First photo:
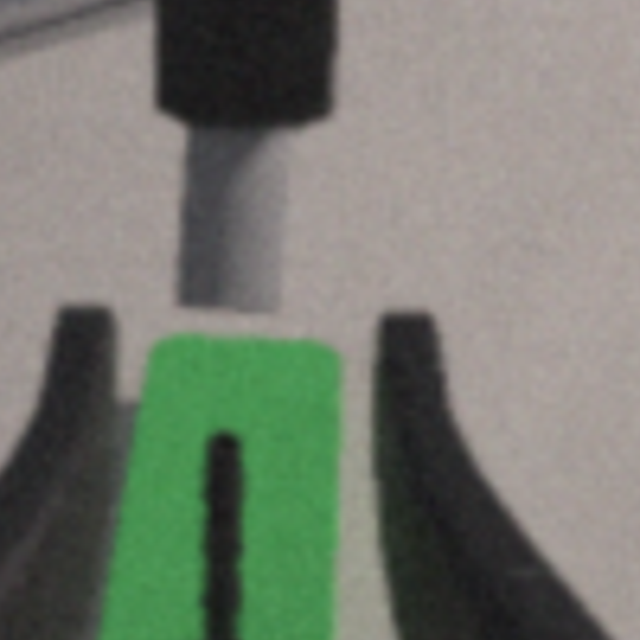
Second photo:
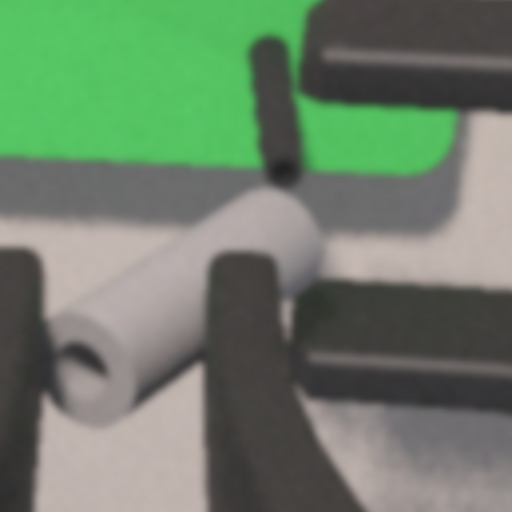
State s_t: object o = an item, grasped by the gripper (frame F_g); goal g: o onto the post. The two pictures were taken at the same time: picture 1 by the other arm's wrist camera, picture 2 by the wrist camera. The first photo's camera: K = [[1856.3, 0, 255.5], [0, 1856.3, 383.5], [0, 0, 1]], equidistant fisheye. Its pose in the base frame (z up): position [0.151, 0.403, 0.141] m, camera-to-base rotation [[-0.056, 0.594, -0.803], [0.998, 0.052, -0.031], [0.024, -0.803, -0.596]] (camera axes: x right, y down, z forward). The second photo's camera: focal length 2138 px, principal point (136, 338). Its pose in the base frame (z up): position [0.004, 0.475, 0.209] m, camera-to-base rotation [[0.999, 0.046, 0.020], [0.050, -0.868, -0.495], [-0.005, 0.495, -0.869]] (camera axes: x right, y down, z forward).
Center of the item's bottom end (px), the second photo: (275, 240)
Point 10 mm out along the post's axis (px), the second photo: (290, 223)
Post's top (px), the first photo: (224, 441)
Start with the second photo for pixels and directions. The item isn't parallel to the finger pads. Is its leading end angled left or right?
Right
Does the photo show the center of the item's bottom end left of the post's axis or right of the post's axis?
Left
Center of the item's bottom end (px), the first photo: (227, 310)
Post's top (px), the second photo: (283, 172)
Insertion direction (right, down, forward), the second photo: [0.00, -0.50, 0.87]
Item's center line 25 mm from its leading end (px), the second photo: (104, 355)
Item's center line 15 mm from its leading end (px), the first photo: (237, 138)
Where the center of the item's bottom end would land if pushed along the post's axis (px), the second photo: (268, 171)
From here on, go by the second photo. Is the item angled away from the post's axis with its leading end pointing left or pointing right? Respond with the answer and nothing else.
Right
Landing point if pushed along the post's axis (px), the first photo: (225, 431)
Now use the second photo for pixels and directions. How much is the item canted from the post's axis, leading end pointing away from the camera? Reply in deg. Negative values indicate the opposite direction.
7.9
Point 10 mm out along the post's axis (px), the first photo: (225, 351)
